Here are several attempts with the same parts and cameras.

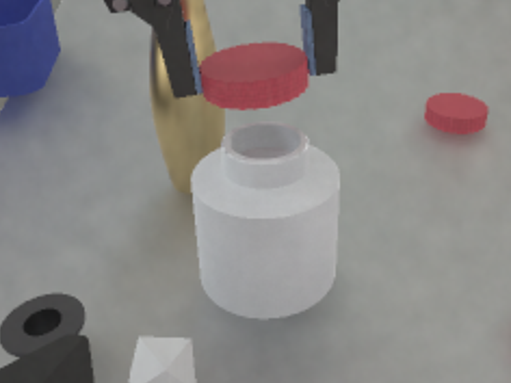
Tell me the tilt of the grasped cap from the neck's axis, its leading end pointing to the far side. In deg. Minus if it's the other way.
-1
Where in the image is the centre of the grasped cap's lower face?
[256, 86]
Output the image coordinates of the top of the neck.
[265, 140]

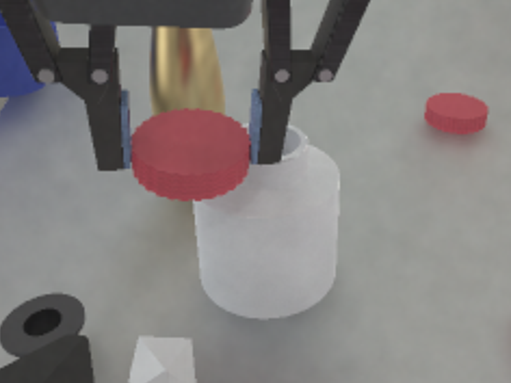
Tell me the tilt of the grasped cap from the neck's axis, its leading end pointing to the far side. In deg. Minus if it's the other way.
+6
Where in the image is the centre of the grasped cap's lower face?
[191, 164]
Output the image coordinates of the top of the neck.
[265, 140]

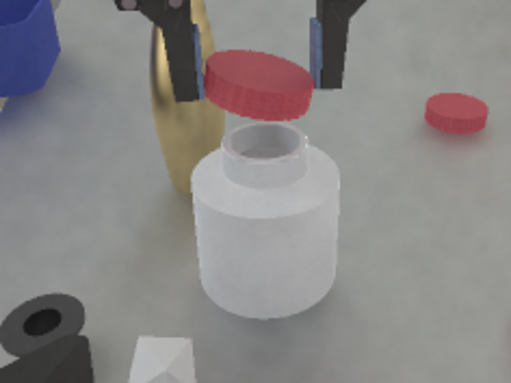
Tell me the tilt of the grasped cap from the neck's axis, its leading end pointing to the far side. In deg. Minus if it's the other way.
-1
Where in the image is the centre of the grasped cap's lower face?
[256, 96]
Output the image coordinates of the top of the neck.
[265, 140]

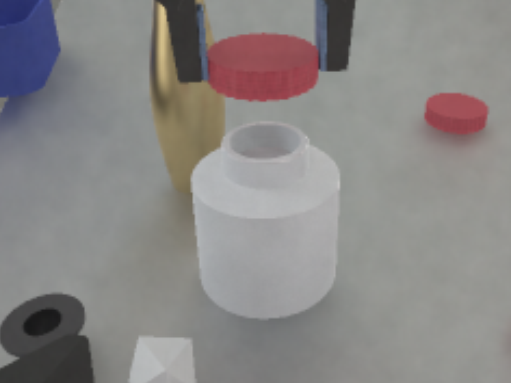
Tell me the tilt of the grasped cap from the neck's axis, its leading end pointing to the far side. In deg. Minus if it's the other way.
0
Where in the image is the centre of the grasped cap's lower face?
[263, 78]
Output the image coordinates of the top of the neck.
[265, 140]

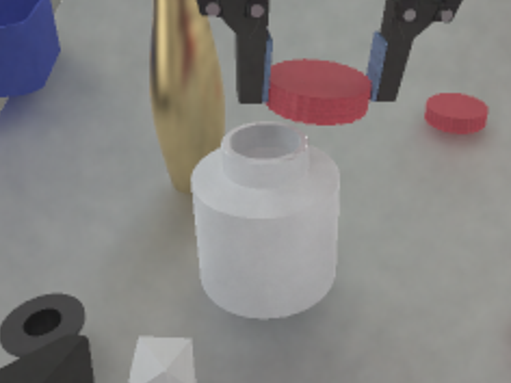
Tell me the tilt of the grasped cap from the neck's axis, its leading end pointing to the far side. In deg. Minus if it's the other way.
-2
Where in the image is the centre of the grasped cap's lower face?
[316, 102]
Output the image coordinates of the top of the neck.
[265, 140]

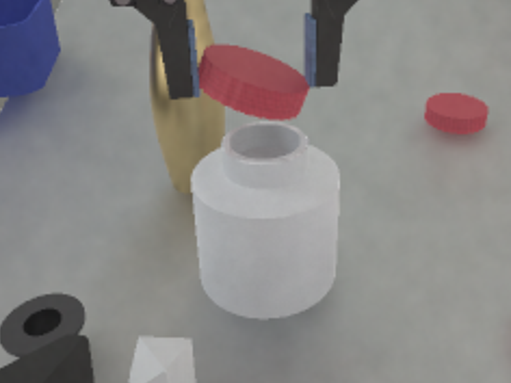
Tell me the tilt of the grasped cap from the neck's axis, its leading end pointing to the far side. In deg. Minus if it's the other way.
-3
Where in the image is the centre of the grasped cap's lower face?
[248, 93]
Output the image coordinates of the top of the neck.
[265, 140]

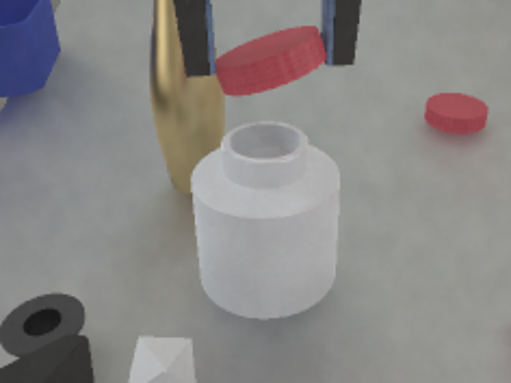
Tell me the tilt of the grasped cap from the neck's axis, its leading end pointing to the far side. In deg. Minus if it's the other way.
-8
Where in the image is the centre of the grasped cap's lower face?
[274, 72]
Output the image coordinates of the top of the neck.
[265, 140]
